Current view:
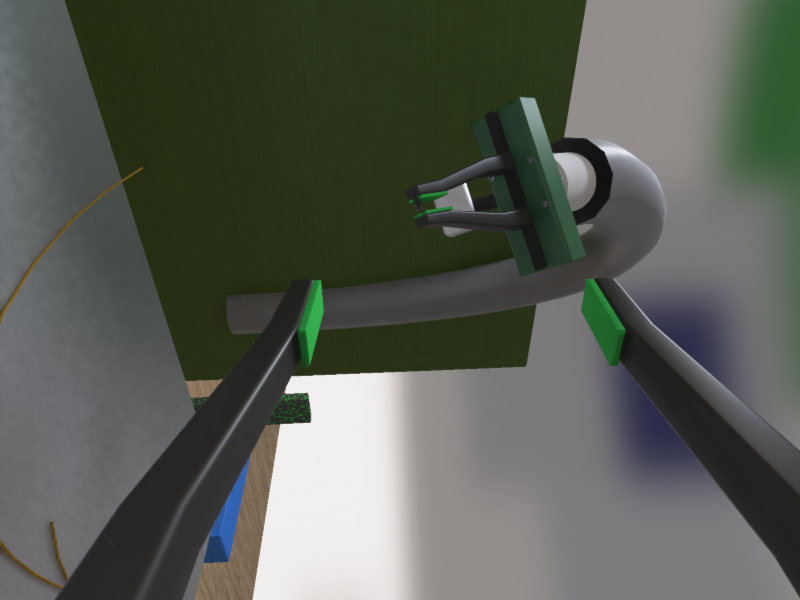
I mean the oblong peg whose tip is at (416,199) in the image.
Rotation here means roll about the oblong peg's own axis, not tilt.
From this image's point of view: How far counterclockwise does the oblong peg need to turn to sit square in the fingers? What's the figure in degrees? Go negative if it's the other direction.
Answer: -11.0

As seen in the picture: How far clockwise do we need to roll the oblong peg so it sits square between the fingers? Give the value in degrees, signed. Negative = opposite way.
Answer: 11.0
